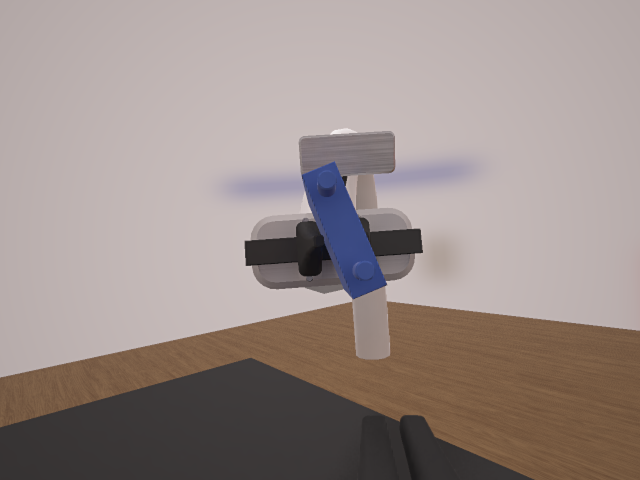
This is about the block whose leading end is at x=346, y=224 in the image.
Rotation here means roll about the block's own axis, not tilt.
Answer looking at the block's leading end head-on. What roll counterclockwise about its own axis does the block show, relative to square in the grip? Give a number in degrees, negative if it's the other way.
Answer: +18

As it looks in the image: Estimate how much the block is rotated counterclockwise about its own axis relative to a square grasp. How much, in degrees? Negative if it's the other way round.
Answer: +18

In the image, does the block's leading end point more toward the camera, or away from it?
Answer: Toward

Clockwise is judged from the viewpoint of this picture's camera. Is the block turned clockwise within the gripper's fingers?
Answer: No

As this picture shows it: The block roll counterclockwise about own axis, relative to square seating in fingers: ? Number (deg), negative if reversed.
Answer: +18
